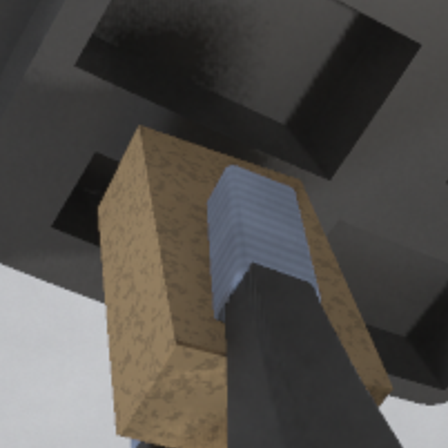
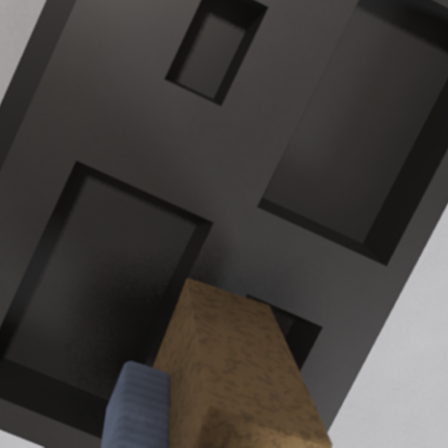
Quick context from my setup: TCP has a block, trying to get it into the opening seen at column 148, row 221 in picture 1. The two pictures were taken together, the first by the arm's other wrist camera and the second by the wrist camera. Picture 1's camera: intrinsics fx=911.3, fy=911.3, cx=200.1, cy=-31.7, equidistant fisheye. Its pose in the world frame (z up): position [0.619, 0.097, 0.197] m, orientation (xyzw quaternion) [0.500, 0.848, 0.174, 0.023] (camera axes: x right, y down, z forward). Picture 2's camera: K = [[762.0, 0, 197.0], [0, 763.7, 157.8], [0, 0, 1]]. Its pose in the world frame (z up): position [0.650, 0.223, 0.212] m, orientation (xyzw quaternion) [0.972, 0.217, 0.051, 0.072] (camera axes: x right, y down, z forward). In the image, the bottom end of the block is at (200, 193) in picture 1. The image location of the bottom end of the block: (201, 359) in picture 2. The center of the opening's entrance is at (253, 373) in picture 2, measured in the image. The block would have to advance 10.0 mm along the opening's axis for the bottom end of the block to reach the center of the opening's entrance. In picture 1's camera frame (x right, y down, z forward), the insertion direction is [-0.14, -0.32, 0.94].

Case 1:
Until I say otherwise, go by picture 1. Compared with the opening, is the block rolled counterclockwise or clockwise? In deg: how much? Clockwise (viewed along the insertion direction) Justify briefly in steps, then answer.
Across its leading end, its midline runs from (120, 167) to (275, 217)
Matched to the opening, that would run from (123, 161) to (272, 223)
So it's rolled about 5° counterclockwise
Answer: 5° counterclockwise
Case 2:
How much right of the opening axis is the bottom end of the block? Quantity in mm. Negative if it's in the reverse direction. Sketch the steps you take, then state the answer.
Leading end at (200, 193), opening at (148, 221)
Gap along the axis ≈ 10.0 mm
Pushed straight in, it lands at (193, 167)
Its miss has a component of 55.0 px right
Scale that way ≈ 4.87 px/mm
Offset = 55.0 / 4.87 = 11.3 mm
Answer: 11.3
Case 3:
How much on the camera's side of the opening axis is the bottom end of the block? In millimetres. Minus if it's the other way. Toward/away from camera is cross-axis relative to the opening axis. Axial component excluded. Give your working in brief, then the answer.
Picture 1: leading end at (200, 193), opening at (148, 221)
Picture 2: leading end at (201, 359), opening at (253, 373)
Let g be the gap along the axis, d the offset away from picture 1's camera, and s the offset to the right in picture 1
s ≈ 11.3 mm
In picture 1 it looks -3.9 mm out along the axis: 0.57 g + 0.82 d - 0.04 s = -3.9
In picture 2 it looks -10.3 mm across the axis (right is positive): 1.0 d + 0.07 s = -10.3
Solving: g = 9.9 mm, d = -11.1 mm
Answer: 11.1
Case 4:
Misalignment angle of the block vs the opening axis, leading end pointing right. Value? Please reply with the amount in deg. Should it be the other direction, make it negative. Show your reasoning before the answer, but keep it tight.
Leading end at (200, 193)
10 mm back along its center line: (207, 222)
If it were straight, that would be at (207, 222)
The difference has a component of 0.0 px right
At about 5.44 px/mm, that's 0.0 / 5.44 = 0.0 mm
Its rear end leans asin(0.0 / 10) = 0° that way
Answer: 0
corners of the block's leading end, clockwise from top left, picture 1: (140, 126), (297, 180), (254, 253), (101, 205)
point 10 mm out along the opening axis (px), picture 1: (152, 249)
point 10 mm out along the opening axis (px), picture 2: (259, 393)
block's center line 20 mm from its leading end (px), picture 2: (208, 401)
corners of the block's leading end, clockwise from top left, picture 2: (188, 279), (266, 306), (213, 437), (136, 413)
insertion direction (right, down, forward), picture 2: [-0.07, -0.16, 0.98]
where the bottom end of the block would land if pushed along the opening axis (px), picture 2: (198, 342)
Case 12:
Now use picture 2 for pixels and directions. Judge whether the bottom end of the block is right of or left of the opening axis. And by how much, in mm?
11.0 mm left
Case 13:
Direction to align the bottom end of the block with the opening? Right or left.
right
